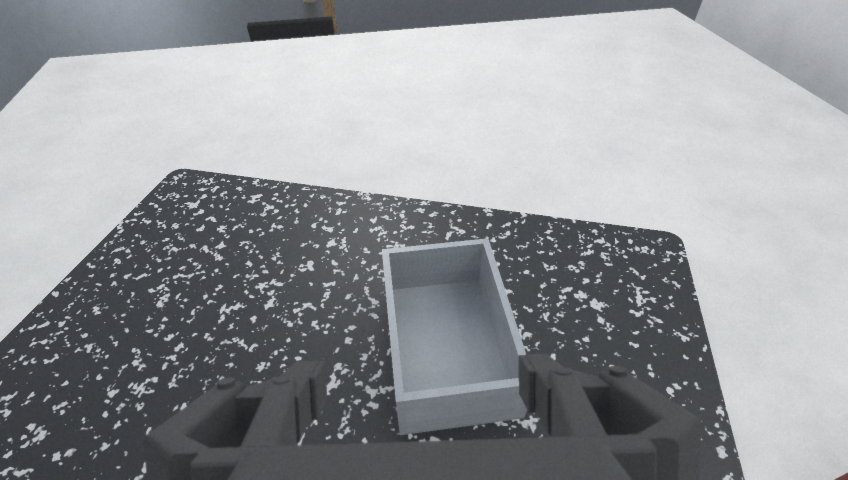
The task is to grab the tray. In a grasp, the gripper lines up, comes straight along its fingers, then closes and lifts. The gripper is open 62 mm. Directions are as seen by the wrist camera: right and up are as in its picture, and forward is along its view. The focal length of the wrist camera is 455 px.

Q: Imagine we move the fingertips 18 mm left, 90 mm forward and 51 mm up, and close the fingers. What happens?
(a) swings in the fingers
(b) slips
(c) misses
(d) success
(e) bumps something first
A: c
